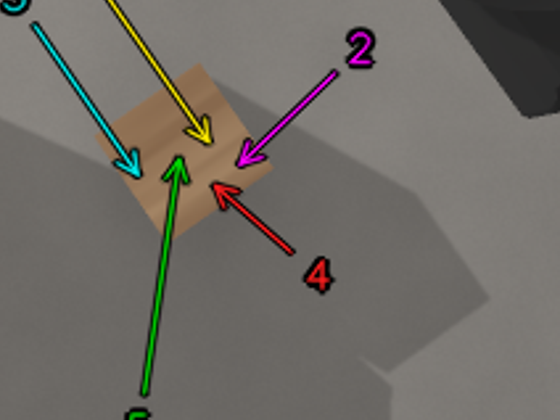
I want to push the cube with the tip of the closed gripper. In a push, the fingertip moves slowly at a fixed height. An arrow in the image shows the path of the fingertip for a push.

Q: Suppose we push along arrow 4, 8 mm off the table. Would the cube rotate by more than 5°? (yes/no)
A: no
